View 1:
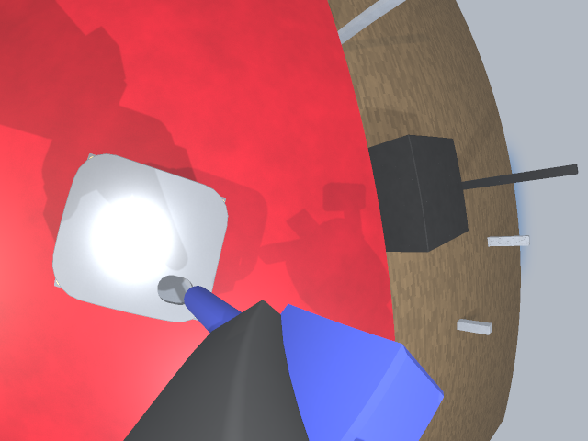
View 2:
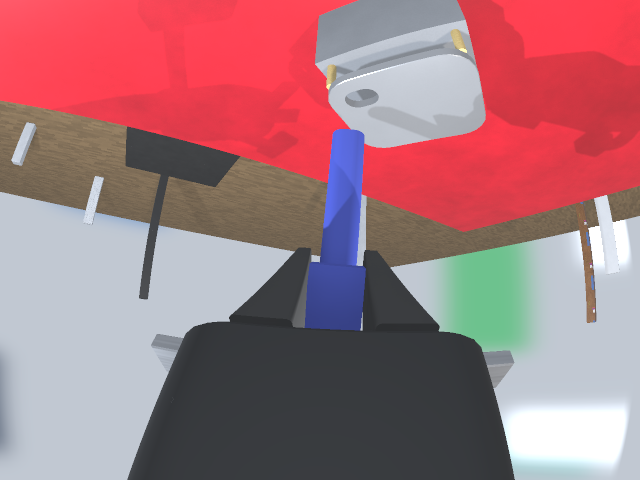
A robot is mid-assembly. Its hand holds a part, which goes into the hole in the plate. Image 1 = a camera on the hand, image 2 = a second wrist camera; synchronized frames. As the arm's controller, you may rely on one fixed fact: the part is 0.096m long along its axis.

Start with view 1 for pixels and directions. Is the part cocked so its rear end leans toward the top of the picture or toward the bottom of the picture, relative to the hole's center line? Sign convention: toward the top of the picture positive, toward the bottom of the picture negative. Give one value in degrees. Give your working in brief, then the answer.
Leading end at [201, 302]
50 mm back along its center line: [253, 345]
If it were straight, that would be at [247, 340]
The difference has a component of 6.1 px toward the bottom of the picture
At about 3.5 px/mm, that's 6.1 / 3.5 = 1.7 mm
Its rear end leans asin(1.7 / 50) = 2° that way, so its leading end points toward the top of the picture
Answer: -2

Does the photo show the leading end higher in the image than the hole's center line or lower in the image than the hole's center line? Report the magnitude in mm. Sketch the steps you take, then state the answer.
Leading end at [201, 302], hole at [175, 290]
Gap along the axis ≈ 21.9 mm
Pushed straight in, it lands at [190, 293]
Its miss has a component of 3.7 px toward the bottom of the picture
Scale that way ≈ 2.04 px/mm
Offset = 3.7 / 2.04 = 1.8 mm
Answer: 1.8 mm lower

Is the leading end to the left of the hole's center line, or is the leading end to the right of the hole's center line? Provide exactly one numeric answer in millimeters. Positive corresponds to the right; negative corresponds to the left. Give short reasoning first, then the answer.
Leading end at [201, 302], hole at [175, 290]
Gap along the axis ≈ 21.9 mm
Pushed straight in, it lands at [190, 293]
Its miss has a component of 14.9 px to the right
Scale that way ≈ 2.01 px/mm
Offset = 14.9 / 2.01 = 7.4 mm
Answer: 7.4

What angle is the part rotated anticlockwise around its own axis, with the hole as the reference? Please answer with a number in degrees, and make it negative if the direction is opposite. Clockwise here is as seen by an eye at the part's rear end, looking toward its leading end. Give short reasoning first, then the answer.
Across its leading end, its midline runs from [192, 312] to [209, 292]
Matched to the hole, that would run from [198, 315] to [204, 289]
So it's rolled about 28° clockwise
Answer: -28
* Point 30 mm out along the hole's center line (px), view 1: [187, 303]
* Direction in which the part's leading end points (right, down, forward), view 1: [-0.54, 0.02, 0.84]
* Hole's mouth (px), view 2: [361, 98]
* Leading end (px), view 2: [348, 135]
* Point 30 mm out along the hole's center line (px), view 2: [362, 146]
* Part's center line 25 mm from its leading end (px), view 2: [345, 180]
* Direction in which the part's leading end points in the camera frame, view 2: [0.11, -0.96, 0.25]
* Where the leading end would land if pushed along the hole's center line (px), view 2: [348, 102]

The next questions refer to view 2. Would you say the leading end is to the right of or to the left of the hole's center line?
Left
